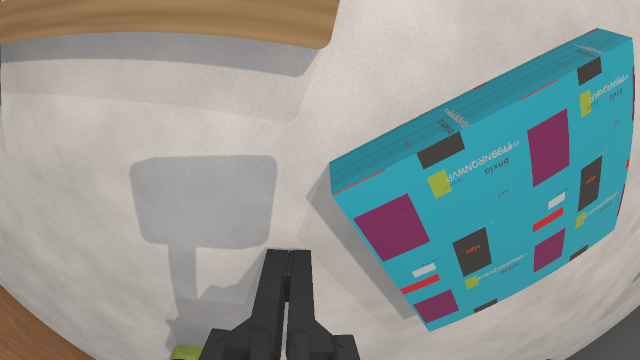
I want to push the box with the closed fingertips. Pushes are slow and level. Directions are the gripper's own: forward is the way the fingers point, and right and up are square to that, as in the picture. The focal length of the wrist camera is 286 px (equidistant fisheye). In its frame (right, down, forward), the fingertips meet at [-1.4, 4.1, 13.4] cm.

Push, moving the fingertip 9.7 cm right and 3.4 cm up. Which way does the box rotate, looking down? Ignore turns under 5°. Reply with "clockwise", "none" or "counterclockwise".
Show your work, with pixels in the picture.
The push goes from [290, 265] to [495, 208].
In the picture, it goes mostly right.
The center of mass is at [523, 206]. Projected to the push's height, it's at [517, 198].
The push's line passes through the center of mass.
Pushing right, through the center of mass, slides it with almost no turn.
Answer: none

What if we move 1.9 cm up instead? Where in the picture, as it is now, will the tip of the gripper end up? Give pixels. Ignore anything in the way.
[287, 237]

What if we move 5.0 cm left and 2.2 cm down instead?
[205, 284]

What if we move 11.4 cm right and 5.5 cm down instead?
[463, 309]
